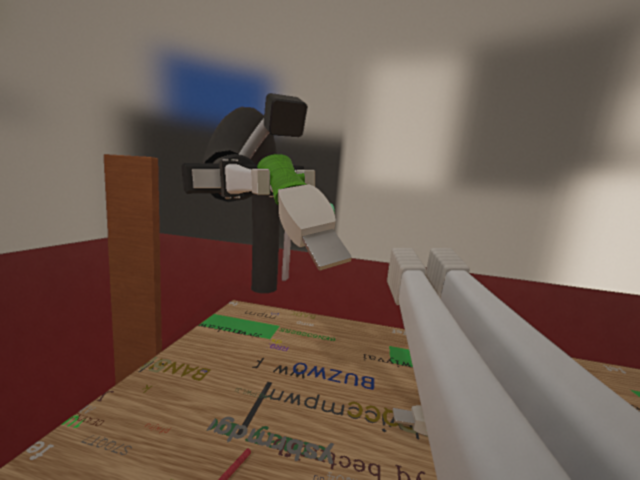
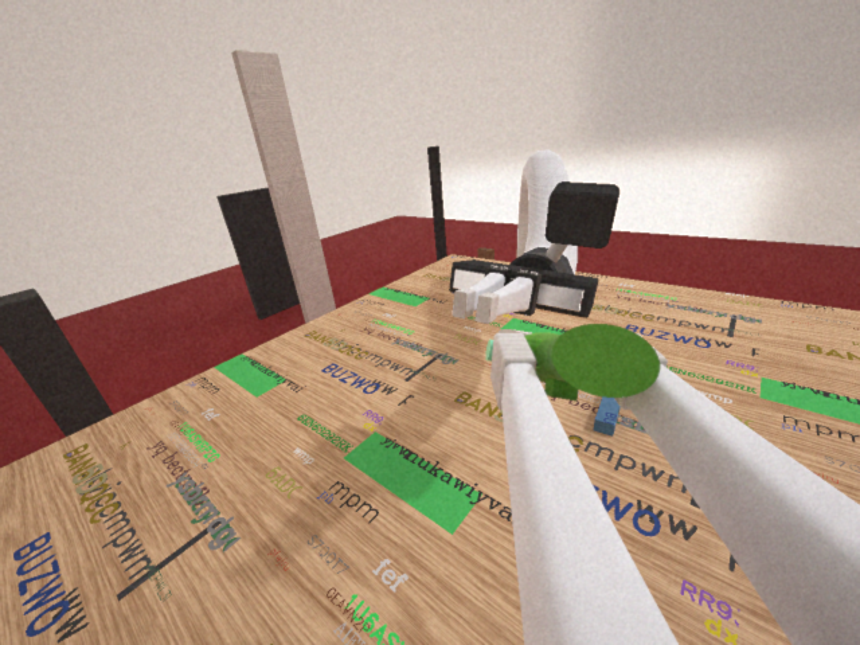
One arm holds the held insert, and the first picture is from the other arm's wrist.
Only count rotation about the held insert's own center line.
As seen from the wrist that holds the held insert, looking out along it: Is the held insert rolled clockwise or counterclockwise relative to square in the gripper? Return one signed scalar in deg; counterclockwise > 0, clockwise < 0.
-9
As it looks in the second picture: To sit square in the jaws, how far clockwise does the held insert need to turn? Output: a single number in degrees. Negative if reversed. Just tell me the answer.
-9
